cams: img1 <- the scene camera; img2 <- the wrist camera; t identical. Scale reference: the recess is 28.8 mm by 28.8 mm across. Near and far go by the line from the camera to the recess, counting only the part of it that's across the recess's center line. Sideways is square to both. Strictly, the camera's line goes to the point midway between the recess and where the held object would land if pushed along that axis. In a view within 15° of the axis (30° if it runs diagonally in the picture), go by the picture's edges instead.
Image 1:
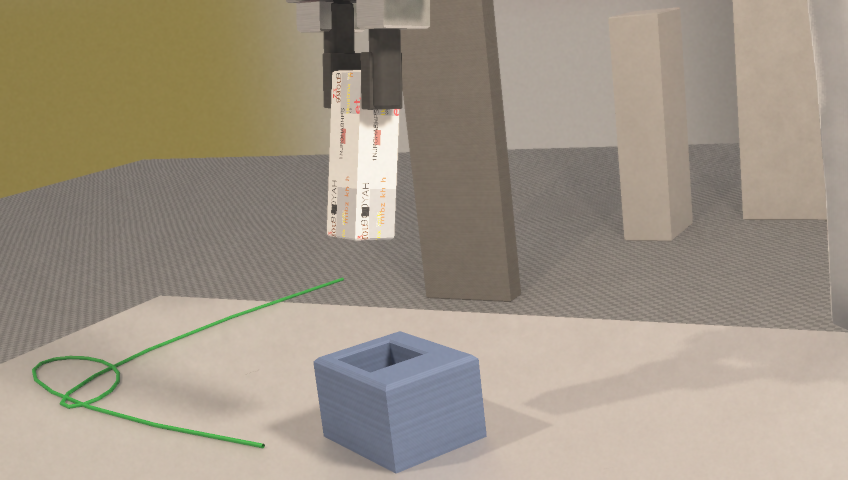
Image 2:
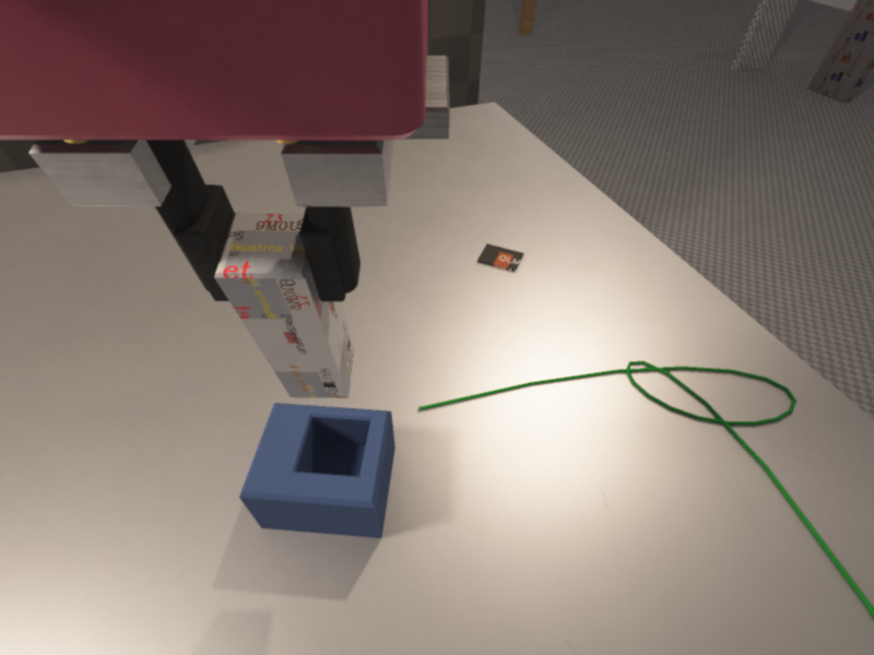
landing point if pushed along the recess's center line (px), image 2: [343, 444]
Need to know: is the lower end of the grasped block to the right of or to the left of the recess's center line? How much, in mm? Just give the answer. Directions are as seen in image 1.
2.3 mm left
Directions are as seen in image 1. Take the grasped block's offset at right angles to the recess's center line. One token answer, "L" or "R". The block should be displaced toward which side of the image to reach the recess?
R
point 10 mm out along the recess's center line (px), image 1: [377, 333]
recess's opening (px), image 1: [380, 355]
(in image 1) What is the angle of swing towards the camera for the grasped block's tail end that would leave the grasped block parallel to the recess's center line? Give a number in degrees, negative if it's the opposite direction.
7
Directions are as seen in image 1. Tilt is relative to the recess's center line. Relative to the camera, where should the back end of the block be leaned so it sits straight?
Toward the camera
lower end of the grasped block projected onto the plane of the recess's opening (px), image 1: [375, 353]
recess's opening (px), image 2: [334, 444]
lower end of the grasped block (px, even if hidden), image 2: [323, 372]
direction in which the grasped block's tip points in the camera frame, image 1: [-0.04, 1.00, 0.09]
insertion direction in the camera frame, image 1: [0.11, 0.97, 0.22]
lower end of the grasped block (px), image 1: [360, 237]
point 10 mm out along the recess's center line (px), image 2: [331, 432]
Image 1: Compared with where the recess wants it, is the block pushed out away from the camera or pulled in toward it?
Pushed out
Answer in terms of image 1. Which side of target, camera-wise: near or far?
Far.
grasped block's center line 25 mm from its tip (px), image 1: [362, 180]
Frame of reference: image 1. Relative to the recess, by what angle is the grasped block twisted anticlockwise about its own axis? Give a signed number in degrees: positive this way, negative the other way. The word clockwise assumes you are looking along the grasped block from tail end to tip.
4
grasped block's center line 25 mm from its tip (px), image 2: [309, 339]
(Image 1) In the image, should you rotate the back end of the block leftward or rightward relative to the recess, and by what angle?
Leftward, 9°
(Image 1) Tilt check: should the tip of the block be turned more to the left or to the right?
right
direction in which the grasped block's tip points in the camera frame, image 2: [-0.01, 0.51, 0.86]
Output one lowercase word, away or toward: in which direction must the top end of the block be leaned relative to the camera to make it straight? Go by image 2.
away
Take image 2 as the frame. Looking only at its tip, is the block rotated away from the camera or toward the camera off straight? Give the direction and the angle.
Away from the camera, 11°
